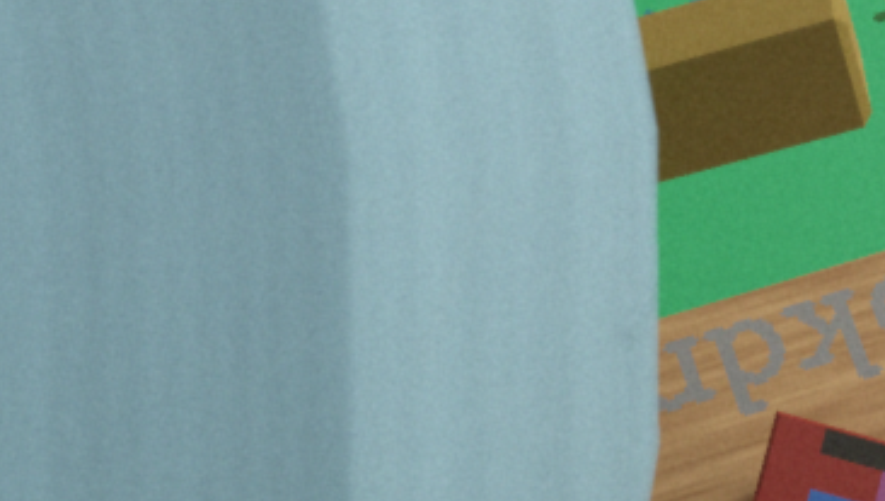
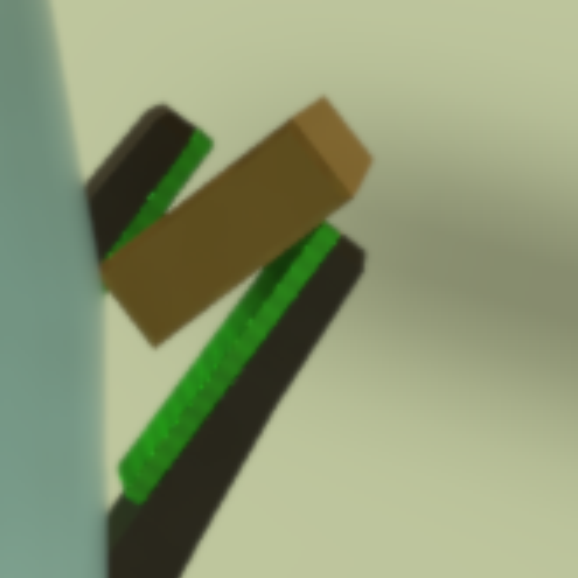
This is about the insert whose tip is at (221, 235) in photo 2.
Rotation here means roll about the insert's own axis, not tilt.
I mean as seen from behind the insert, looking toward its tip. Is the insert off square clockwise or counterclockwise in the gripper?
Counterclockwise

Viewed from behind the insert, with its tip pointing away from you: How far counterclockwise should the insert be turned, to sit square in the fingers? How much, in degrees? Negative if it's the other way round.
-15.4

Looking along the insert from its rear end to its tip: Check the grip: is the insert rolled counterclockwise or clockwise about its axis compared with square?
Counterclockwise
